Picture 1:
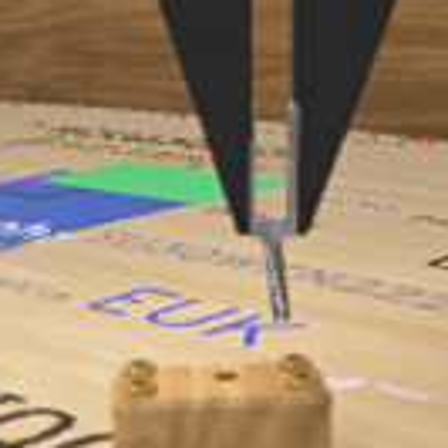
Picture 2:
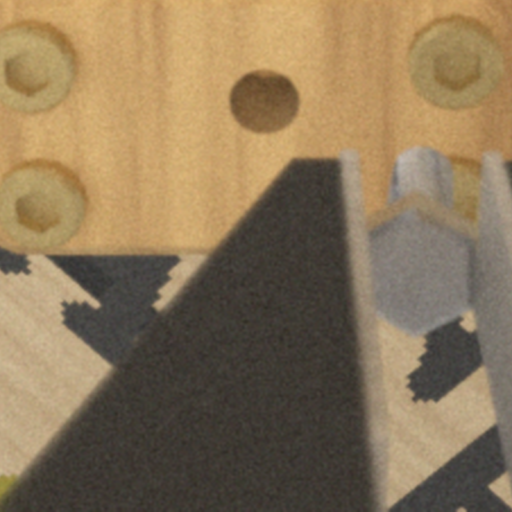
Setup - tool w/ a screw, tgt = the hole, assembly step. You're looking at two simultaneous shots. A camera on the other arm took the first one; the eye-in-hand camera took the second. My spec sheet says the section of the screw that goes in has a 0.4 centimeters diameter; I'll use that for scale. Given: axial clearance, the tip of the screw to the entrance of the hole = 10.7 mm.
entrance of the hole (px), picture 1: (226, 376)
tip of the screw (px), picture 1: (281, 320)
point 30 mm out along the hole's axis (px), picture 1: (224, 220)
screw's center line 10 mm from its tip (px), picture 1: (275, 267)
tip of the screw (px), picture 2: (422, 174)
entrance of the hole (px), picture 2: (264, 102)
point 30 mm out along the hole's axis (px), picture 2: (249, 325)
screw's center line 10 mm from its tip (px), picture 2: (418, 222)
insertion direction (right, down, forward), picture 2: [0.04, -0.31, 0.95]
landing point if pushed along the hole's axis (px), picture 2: (411, 108)
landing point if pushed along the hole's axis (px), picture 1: (281, 375)
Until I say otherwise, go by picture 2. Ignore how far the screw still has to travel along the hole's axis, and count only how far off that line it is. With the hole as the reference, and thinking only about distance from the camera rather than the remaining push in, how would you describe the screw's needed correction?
Closer to the camera
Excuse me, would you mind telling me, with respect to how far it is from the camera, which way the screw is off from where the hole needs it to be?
Too far from the camera
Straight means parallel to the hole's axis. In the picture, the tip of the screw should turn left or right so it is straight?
left
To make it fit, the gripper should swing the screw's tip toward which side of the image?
Left
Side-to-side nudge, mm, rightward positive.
-10.4 mm
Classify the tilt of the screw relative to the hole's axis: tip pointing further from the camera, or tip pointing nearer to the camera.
further
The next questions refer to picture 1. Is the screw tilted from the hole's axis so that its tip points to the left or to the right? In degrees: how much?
6 deg right
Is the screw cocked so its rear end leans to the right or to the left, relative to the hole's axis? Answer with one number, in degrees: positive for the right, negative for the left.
-6
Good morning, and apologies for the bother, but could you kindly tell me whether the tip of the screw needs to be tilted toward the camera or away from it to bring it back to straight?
Away
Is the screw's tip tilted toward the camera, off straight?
Yes.
